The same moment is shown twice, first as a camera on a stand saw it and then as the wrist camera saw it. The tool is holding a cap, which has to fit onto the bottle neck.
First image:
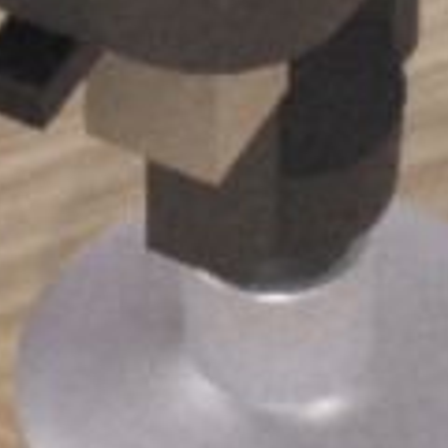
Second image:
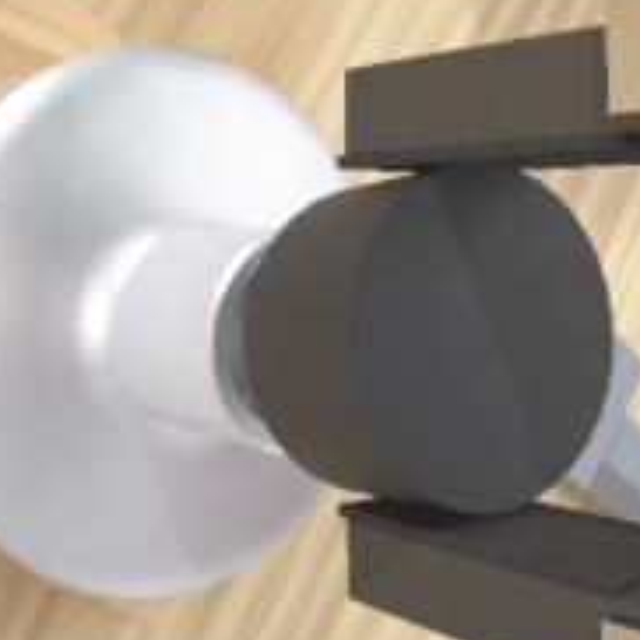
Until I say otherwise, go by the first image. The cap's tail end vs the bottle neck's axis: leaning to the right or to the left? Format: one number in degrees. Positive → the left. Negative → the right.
-4
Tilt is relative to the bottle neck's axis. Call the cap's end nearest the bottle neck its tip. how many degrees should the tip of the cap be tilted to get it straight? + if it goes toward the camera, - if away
+8°
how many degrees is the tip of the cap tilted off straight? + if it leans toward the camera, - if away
-8°
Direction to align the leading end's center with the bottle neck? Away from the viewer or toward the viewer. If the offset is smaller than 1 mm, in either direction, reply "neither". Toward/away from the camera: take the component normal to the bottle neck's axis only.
Away
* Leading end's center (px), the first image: [282, 165]
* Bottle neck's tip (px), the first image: [275, 228]
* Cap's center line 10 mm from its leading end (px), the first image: [285, 115]
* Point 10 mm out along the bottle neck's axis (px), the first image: [273, 171]
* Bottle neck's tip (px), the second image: [304, 341]
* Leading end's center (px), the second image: [377, 339]
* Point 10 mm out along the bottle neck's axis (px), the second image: [370, 349]
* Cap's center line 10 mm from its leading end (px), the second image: [446, 338]
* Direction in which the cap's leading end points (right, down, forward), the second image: [-0.64, 0.09, 0.76]
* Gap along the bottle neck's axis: 13.1 mm
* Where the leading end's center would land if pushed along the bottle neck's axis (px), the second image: [290, 330]
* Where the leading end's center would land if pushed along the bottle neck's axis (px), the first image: [284, 240]
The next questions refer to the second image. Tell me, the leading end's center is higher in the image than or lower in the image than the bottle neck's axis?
Higher
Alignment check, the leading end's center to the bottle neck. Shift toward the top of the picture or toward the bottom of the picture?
Down
